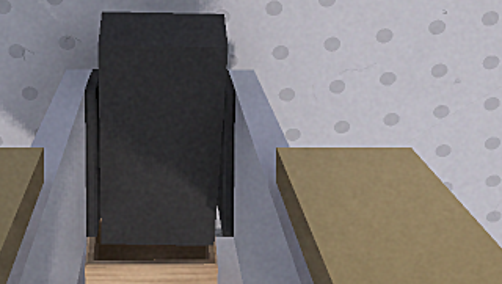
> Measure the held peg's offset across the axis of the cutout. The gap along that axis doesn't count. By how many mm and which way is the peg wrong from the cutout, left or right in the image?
1.1 mm right
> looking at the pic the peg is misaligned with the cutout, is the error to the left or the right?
to the right
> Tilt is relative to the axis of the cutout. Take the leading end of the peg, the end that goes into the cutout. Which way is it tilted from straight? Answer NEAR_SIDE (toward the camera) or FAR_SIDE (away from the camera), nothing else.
FAR_SIDE
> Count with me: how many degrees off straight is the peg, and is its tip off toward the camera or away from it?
2 degrees, away from the camera.
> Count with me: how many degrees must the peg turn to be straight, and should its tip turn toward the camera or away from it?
2 degrees, toward the camera.
